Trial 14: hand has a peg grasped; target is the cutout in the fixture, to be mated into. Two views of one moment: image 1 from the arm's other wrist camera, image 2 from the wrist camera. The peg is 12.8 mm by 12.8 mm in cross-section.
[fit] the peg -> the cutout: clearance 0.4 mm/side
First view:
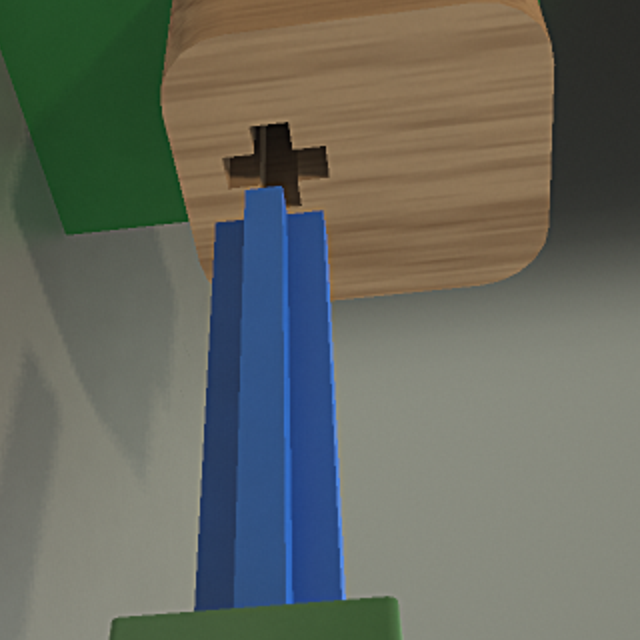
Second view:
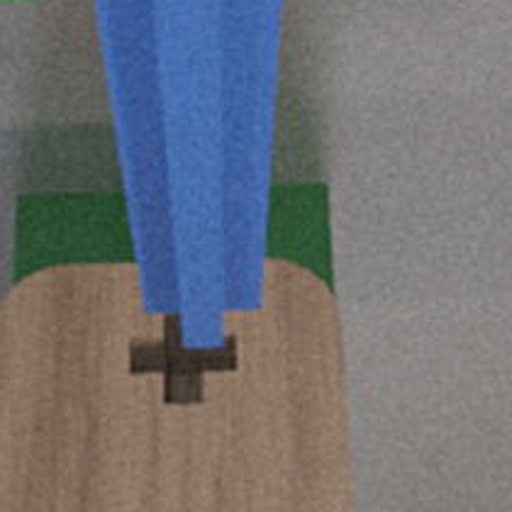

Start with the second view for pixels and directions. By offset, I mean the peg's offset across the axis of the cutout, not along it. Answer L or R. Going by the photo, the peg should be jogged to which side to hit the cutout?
L
